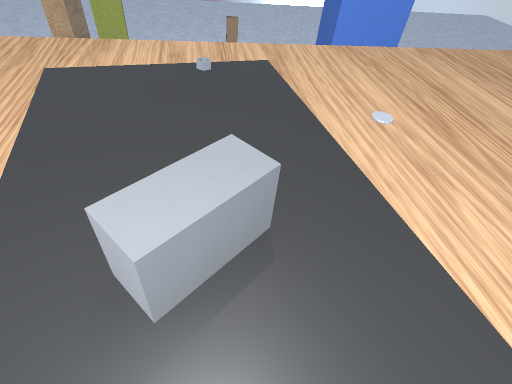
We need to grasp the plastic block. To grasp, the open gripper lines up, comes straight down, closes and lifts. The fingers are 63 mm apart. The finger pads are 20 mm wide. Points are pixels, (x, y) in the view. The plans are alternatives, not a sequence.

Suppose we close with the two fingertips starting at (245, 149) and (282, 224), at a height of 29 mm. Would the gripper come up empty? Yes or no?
Yes

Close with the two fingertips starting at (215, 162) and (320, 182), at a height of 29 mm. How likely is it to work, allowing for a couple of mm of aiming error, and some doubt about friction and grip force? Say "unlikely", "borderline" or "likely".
unlikely

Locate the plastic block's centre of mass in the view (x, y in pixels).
(196, 219)

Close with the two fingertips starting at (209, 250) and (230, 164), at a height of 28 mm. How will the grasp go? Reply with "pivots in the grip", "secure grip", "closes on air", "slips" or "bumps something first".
bumps something first

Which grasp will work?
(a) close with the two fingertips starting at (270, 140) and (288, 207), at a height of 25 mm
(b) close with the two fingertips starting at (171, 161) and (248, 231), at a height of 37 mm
(b)

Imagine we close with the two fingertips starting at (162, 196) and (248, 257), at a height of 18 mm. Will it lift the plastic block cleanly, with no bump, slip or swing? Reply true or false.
true
